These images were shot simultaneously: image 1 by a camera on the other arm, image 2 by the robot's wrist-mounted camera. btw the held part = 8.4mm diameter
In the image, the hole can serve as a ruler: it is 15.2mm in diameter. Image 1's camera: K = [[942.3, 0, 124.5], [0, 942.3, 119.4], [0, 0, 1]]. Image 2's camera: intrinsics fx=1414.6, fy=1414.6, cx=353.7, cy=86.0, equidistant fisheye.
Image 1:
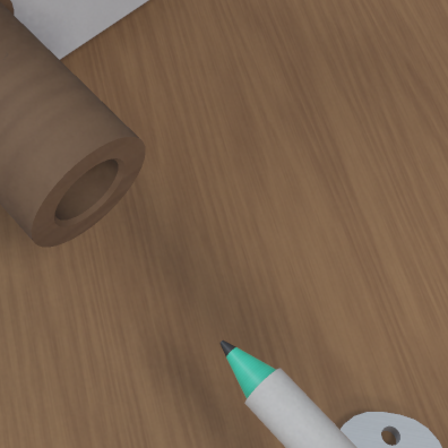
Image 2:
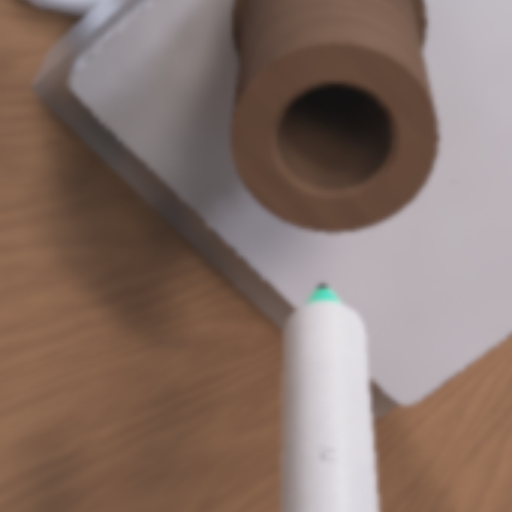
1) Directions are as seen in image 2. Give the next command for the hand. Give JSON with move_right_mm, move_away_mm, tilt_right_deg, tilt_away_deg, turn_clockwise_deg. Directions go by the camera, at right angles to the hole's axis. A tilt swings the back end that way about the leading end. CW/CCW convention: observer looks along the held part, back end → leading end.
{"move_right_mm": 2.0, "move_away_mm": -0.9, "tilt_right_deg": 0, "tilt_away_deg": 0, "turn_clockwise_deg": 0}
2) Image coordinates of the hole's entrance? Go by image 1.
[90, 193]
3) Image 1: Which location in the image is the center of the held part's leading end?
[221, 341]
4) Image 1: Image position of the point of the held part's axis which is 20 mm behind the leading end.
[306, 432]
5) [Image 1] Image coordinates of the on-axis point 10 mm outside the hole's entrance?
[125, 229]
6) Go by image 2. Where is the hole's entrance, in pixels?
[334, 140]
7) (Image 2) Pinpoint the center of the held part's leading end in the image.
[322, 286]
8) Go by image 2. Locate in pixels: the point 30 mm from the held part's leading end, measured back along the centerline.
[327, 452]
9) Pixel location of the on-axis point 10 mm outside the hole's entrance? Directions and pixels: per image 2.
[336, 174]
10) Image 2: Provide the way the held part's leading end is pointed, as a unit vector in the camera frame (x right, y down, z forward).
[-0.03, -0.37, 0.93]
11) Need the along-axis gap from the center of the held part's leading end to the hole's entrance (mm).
36 mm
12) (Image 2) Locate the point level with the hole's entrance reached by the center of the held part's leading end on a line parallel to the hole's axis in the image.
[319, 147]
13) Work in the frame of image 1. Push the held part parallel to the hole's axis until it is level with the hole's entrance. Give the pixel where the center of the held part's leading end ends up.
[87, 200]
